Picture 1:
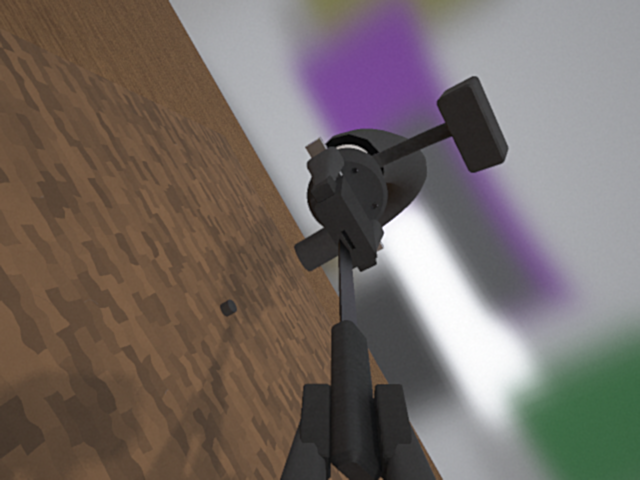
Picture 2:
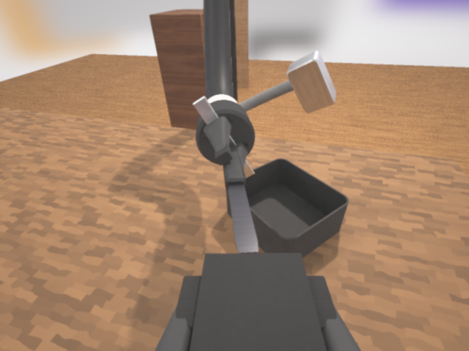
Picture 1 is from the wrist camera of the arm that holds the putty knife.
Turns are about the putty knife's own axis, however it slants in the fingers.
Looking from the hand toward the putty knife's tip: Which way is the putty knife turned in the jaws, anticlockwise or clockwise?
Anticlockwise
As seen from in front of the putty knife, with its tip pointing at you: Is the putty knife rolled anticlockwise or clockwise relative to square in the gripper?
Clockwise
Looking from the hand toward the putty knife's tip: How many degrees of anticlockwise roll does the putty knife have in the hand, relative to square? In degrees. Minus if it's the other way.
32
